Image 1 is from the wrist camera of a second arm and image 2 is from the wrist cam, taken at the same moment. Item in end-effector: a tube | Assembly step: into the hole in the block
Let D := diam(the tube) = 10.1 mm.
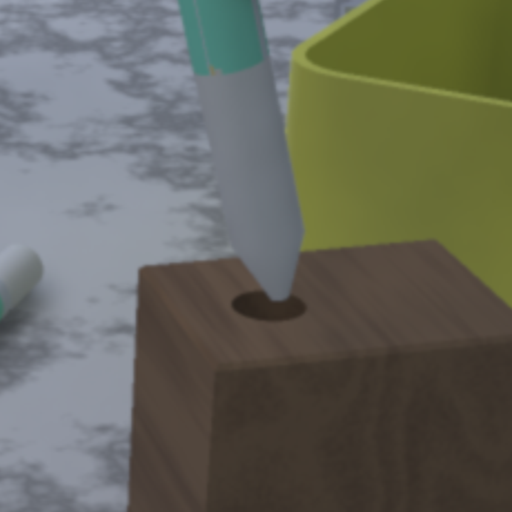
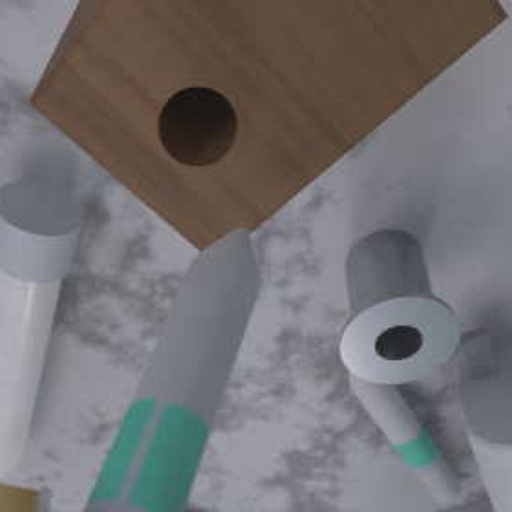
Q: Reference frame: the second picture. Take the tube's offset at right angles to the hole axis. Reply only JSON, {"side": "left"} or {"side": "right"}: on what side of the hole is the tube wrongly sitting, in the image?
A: {"side": "right"}
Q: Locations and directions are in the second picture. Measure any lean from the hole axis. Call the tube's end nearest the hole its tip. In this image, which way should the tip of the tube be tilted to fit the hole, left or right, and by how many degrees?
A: Left, 13 degrees
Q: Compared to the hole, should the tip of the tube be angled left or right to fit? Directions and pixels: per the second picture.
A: Left.
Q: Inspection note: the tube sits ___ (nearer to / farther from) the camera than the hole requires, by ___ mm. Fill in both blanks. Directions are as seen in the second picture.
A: Farther from, 11.4 mm
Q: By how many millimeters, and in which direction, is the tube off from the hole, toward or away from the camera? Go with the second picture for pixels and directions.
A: 11.4 mm away from the camera
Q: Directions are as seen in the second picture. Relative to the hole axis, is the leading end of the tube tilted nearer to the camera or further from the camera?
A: Nearer
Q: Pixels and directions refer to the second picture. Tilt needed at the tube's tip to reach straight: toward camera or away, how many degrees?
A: Away, 8°
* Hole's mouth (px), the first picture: [268, 305]
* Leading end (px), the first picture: [280, 296]
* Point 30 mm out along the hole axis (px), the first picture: [284, 110]
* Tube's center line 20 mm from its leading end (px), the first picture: [252, 164]
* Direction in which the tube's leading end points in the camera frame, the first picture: [0.27, 0.86, 0.43]
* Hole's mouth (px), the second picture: [197, 128]
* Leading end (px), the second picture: [241, 234]
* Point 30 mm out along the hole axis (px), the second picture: [181, 254]
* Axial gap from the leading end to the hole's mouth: 7.5 mm
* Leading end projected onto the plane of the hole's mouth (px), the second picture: [242, 206]
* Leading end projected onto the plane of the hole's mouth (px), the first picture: [276, 345]
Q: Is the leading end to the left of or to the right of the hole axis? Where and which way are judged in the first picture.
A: Right
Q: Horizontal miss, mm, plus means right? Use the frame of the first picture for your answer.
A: 1.5 mm
